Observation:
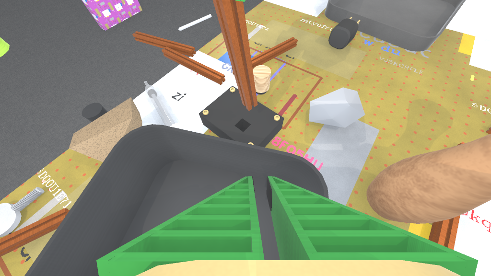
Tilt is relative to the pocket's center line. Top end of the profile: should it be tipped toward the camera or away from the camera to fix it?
away
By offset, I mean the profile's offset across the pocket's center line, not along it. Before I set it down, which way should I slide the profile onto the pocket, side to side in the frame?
Left
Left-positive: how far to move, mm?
8.0 mm
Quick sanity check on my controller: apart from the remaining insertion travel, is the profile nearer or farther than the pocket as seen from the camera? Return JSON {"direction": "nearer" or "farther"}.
{"direction": "farther"}
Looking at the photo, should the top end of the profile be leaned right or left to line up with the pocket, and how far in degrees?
Right, 6.2°
